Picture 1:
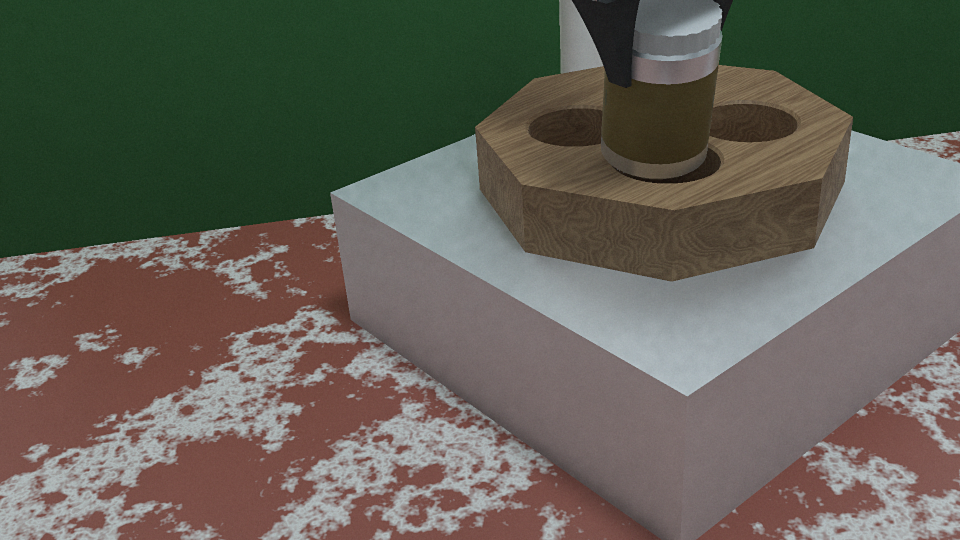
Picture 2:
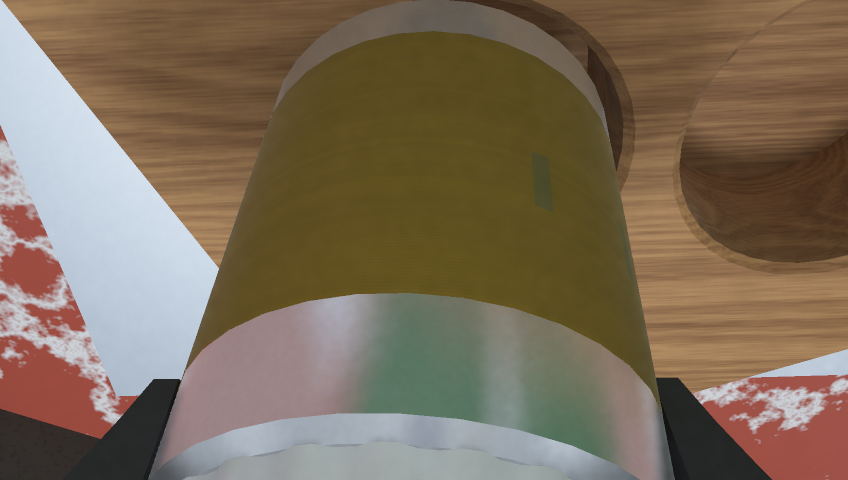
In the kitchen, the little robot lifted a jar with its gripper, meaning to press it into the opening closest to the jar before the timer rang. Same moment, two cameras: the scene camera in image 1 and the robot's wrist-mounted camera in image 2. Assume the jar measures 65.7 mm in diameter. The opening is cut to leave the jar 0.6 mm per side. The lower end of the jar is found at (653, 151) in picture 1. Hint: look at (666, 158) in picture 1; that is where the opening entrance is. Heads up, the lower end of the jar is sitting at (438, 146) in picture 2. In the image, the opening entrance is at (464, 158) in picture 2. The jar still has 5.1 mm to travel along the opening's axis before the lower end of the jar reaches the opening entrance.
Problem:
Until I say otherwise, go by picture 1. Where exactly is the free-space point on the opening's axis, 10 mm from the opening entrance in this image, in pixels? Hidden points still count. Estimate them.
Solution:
(666, 143)
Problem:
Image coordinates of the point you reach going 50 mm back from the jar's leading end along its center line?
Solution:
(659, 80)
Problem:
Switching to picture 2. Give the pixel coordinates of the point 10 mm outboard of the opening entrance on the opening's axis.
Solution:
(467, 184)
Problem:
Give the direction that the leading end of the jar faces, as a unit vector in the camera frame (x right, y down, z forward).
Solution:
[0.06, -0.71, 0.70]
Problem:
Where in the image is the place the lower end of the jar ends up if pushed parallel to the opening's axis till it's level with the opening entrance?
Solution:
(437, 134)
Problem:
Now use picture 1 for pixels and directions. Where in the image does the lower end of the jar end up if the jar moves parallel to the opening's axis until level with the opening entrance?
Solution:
(653, 158)
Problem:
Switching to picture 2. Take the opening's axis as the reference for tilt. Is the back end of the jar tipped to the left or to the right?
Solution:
left
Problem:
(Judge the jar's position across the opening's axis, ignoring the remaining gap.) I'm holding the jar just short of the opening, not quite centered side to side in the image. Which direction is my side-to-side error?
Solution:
Leftward.
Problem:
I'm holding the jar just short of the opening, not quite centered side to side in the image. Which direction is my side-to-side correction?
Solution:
Rightward.
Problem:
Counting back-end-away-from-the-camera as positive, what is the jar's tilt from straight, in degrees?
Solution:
8 degrees
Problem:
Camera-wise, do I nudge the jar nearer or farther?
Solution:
farther
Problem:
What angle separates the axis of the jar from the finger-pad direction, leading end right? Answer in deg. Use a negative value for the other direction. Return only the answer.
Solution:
4
